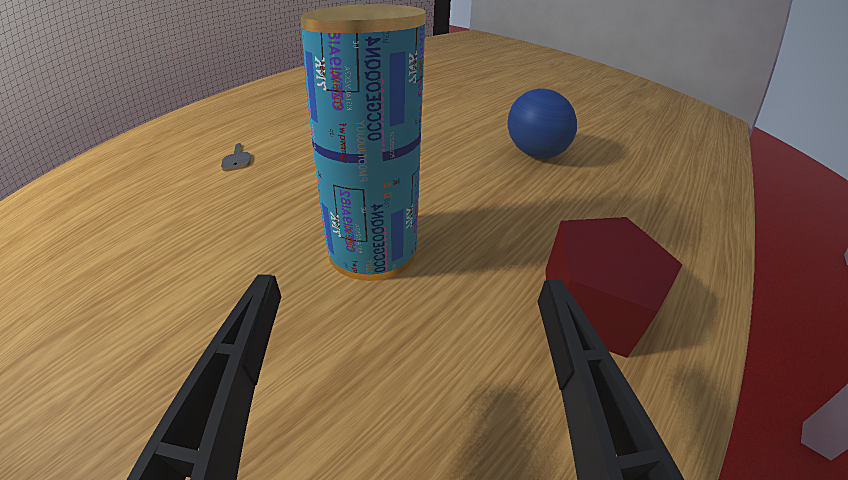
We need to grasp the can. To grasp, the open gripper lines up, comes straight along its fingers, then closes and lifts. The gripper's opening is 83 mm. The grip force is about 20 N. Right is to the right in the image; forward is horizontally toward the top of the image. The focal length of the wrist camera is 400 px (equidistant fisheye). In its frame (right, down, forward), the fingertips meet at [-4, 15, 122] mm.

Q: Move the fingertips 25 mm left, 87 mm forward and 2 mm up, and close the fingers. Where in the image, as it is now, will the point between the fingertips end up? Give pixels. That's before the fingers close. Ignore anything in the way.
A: [362, 149]

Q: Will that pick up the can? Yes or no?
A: Yes
